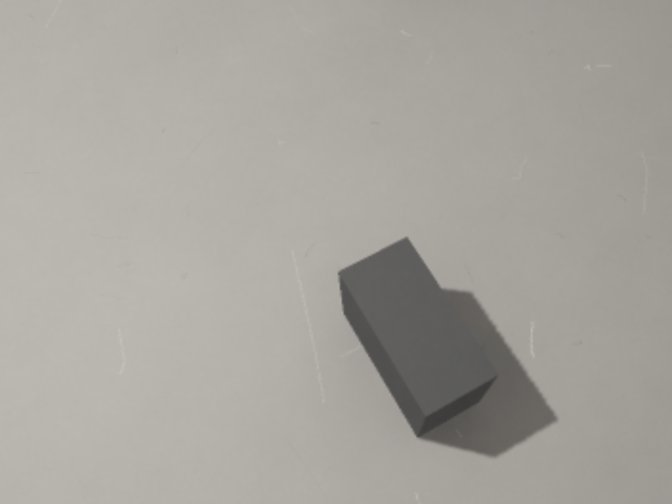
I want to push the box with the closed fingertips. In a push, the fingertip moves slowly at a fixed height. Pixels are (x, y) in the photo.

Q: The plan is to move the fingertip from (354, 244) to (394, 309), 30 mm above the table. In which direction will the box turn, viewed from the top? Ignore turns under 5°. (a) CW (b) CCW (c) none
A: c
